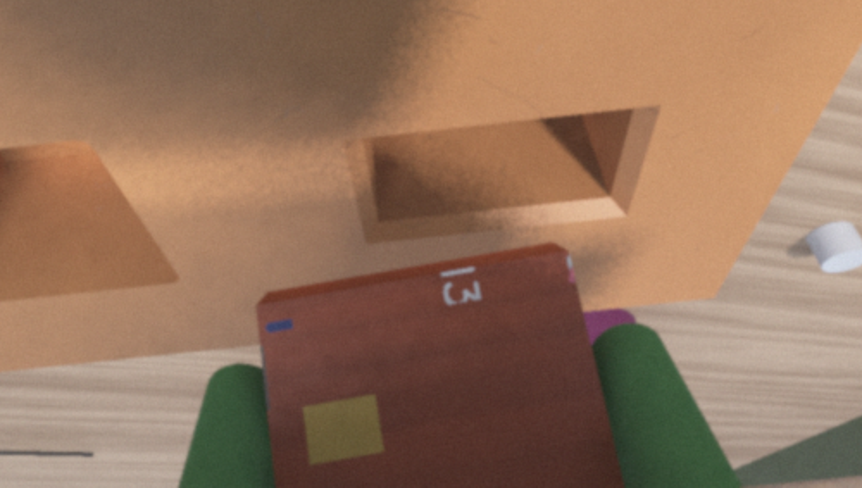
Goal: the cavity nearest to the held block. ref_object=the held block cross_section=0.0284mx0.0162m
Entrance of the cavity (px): (498, 182)
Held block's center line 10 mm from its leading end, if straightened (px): (420, 367)
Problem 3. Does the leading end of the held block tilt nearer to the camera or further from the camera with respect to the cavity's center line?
Nearer
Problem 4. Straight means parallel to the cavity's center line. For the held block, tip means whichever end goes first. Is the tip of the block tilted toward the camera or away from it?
toward
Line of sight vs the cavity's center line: 57 degrees
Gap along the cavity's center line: 14.4 mm
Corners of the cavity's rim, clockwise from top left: (362, 149), (640, 118), (614, 210), (379, 235)
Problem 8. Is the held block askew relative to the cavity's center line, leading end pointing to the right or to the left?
Left
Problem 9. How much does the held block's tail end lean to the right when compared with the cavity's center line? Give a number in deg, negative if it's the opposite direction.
2
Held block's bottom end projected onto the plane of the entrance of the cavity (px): (398, 152)
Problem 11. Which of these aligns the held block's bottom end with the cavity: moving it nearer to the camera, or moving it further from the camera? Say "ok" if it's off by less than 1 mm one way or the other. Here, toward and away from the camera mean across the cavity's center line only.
Further
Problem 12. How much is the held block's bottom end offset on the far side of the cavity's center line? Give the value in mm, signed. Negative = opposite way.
-9.0
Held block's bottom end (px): (410, 267)
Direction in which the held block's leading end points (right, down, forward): [-0.17, -0.95, 0.28]
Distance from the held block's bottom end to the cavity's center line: 14.3 mm
